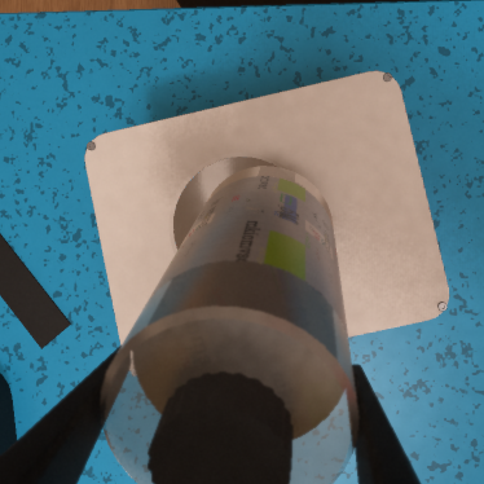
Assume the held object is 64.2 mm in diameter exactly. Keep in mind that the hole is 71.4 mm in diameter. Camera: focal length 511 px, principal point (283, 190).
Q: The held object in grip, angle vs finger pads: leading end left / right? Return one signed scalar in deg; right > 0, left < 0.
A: 0
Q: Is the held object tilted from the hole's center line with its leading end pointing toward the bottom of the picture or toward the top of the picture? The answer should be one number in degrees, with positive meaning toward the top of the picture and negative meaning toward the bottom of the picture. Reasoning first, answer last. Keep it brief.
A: Leading end at (267, 228)
50 mm back along its center line: (258, 273)
If it were straight, that would be at (256, 230)
The difference has a component of 44.1 px toward the bottom of the picture
At about 2.54 px/mm, that's 44.1 / 2.54 = 17.4 mm
Its tail end leans asin(17.4 / 50) = 20° that way, so its leading end points toward the top of the picture
So: 20
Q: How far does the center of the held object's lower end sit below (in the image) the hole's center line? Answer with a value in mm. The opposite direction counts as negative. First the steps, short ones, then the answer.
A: Leading end at (267, 228), hole at (240, 224)
Gap along the axis ≈ 12.0 mm
Pushed straight in, it lands at (269, 227)
Its miss has a component of 2.7 px toward the bottom of the picture
Scale that way ≈ 1.94 px/mm
Offset = 2.7 / 1.94 = 1.4 mm
So: 1.4
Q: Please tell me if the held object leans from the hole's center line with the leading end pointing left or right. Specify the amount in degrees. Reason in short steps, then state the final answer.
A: Leading end at (267, 228)
50 mm back along its center line: (258, 273)
If it were straight, that would be at (256, 230)
The difference has a component of 1.1 px right
At about 2.51 px/mm, that's 1.1 / 2.51 = 0.4 mm
Its tail end leans asin(0.4 / 50) = 0° that way
So: 0 deg
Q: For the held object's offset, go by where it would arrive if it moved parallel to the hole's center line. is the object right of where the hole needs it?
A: yes
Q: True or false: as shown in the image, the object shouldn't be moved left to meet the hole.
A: False
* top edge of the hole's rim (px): (241, 156)
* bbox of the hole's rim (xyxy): [172, 156, 309, 294]
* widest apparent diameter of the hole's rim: 138 px
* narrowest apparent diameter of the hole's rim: 136 px
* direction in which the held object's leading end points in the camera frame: [0.04, -0.29, 0.95]
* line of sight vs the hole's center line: 8 deg
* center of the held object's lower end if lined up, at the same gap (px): (237, 225)
